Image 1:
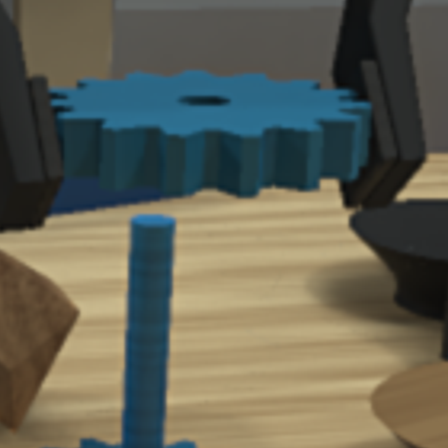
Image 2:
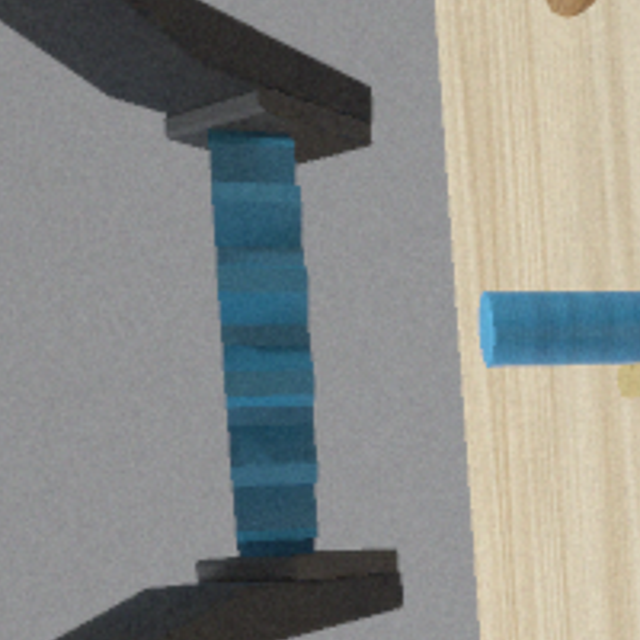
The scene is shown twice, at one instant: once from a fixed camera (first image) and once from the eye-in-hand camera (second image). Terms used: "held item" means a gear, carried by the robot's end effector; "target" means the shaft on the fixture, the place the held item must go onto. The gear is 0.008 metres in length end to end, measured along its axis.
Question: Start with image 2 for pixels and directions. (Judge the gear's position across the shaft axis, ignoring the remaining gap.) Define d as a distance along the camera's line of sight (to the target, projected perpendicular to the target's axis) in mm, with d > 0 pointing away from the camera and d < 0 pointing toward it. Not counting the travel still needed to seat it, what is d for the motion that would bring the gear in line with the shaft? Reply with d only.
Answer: -26.3
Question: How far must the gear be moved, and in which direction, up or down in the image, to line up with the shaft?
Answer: 1.7 mm up
